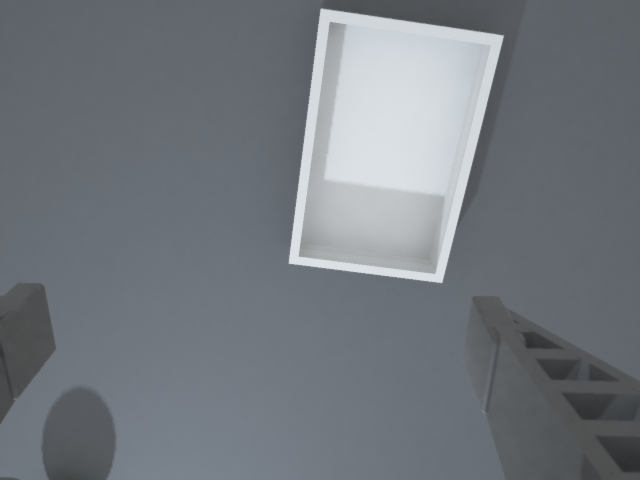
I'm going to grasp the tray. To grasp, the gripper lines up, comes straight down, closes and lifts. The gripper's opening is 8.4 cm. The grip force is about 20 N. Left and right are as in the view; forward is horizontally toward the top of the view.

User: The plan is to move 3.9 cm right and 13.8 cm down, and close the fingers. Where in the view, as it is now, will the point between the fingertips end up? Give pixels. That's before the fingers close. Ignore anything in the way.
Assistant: (385, 152)

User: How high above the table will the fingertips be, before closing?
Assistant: 1.1 cm

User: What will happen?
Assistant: It's held firmly, and lifts cleanly.
